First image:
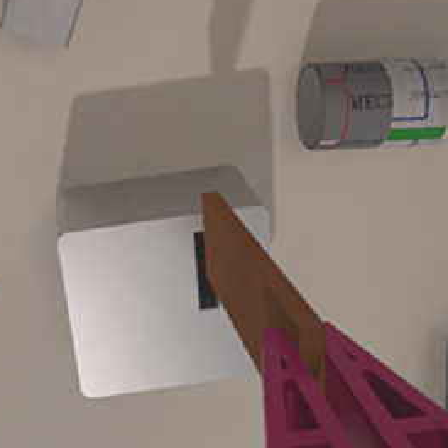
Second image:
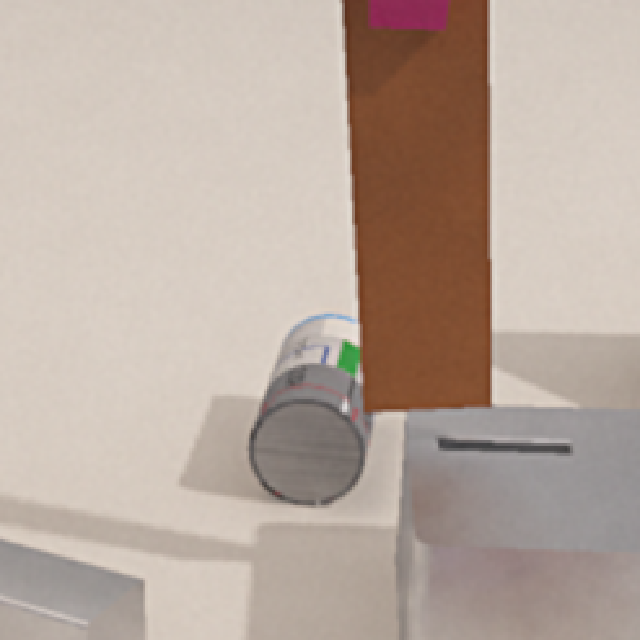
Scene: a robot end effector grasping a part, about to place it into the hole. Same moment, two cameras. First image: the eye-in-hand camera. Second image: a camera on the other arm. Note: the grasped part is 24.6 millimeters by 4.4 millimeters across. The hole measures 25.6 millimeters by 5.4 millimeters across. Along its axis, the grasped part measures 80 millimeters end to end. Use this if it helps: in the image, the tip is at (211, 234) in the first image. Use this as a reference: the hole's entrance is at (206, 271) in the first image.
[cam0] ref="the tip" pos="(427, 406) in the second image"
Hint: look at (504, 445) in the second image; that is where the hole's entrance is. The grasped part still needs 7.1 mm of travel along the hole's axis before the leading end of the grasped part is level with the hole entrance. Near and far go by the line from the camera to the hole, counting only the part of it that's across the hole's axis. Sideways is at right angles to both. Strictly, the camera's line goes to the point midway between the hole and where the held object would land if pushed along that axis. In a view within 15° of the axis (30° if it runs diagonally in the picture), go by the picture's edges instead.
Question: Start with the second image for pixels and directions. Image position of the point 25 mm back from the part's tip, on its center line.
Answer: (423, 278)

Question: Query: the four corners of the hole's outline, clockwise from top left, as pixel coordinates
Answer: (437, 437), (569, 441), (572, 453), (438, 449)

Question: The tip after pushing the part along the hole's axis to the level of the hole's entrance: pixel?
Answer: (424, 440)

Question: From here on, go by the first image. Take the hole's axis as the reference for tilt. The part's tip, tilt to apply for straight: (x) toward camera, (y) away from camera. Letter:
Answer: x

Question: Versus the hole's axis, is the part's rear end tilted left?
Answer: No

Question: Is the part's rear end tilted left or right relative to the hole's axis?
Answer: Right

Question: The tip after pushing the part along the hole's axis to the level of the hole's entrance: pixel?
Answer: (206, 223)

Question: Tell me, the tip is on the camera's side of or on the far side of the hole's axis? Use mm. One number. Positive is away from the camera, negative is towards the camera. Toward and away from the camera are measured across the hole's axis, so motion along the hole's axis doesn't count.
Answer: -14.2

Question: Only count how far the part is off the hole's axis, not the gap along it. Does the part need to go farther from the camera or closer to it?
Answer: Farther from the camera, by 14.2 mm.

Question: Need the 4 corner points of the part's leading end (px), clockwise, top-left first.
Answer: (200, 192), (217, 190), (222, 274), (206, 276)

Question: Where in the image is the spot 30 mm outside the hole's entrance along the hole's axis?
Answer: (231, 327)

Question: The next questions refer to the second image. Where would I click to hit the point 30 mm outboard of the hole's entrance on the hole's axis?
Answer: (519, 294)

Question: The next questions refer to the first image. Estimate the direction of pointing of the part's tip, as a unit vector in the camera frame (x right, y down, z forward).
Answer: [-0.05, -0.29, 0.95]

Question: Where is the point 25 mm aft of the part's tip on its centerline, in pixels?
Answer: (234, 269)

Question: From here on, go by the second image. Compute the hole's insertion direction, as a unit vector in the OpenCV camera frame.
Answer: [-0.02, 0.82, 0.57]
